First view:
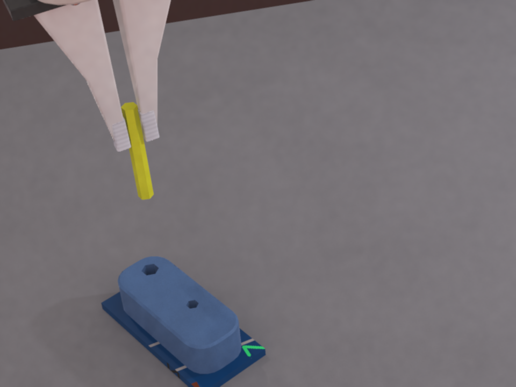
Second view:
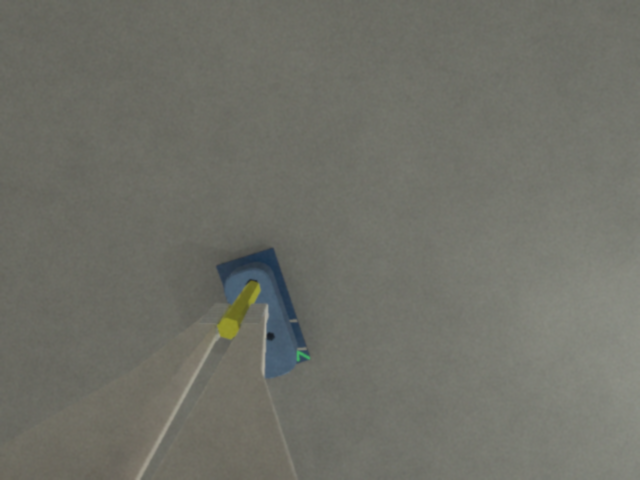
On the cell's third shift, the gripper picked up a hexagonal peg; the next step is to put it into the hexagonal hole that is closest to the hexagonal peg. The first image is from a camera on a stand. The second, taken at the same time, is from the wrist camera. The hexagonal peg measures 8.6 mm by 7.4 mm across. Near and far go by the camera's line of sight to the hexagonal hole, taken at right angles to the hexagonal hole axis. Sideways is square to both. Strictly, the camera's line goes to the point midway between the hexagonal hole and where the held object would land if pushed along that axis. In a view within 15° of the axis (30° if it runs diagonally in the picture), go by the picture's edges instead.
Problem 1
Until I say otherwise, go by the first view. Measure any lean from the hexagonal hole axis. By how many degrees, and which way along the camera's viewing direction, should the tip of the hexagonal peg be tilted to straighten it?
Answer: 2° away from the camera

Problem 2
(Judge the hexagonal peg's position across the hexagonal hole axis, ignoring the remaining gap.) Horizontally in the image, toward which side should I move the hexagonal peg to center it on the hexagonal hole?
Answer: The left.

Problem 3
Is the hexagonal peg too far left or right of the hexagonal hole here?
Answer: right

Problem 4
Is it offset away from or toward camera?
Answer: Away

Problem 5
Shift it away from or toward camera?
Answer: Toward
